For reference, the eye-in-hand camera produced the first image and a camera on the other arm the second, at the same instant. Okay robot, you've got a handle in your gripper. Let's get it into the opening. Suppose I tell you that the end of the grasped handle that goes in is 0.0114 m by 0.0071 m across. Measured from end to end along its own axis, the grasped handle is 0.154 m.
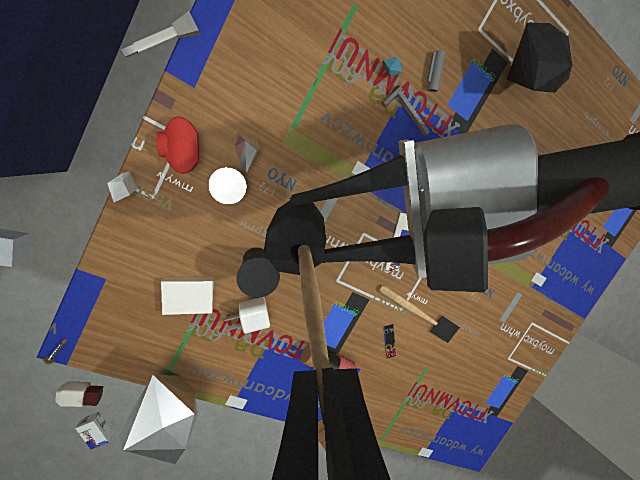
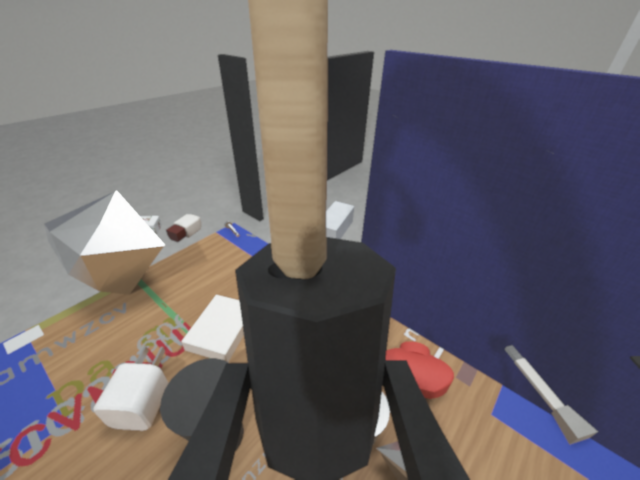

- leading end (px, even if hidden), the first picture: [304, 251]
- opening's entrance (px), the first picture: [298, 254]
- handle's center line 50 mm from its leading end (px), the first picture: [310, 291]
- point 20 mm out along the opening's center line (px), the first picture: [296, 268]
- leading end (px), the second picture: [300, 272]
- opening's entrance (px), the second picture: [295, 268]
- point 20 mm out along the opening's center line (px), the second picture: [291, 183]
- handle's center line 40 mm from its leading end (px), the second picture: [290, 60]
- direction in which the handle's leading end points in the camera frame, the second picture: [0.00, 0.87, 0.49]
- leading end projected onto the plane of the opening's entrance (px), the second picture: [300, 277]
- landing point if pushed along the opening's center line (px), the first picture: [304, 250]
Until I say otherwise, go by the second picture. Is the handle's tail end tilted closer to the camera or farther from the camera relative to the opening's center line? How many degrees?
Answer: closer, 5°
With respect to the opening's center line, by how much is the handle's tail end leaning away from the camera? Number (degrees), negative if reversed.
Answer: -5
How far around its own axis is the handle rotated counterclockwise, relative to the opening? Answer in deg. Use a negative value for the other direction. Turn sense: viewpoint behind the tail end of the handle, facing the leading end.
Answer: -9
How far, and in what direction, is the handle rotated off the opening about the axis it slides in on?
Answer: 9 degrees clockwise
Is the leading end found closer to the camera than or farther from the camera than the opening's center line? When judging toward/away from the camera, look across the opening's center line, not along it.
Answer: closer
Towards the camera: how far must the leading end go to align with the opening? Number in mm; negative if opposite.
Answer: -3.9
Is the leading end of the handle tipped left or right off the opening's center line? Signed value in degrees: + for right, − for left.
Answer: 0
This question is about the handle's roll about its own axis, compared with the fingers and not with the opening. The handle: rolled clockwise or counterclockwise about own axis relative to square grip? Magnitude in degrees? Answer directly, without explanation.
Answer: 0°
